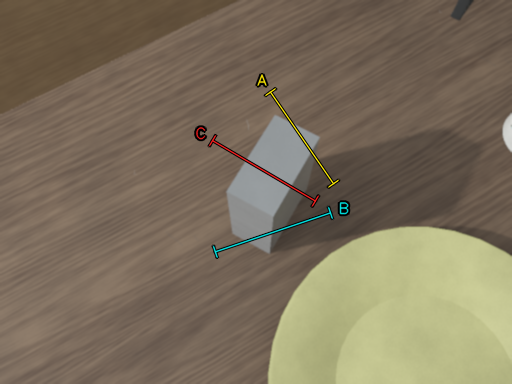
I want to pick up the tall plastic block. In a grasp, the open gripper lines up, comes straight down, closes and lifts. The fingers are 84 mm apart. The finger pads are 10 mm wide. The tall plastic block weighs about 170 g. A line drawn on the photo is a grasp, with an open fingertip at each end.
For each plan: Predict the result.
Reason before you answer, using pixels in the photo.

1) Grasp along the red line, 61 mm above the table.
Open fingertips: [212, 140] and [315, 201]
Way in: clear.
The fingers overlap it by 29 mm from their tips.
Width at the pads: 36 mm
Once gripped, the pads press on it head-on.
Weight: about 170 g
Center of mass: [272, 189], 4 mm horizontally from the middle of where it's gripped
The pads can hold that.
Answer: It's held firmly, and lifts cleanly.
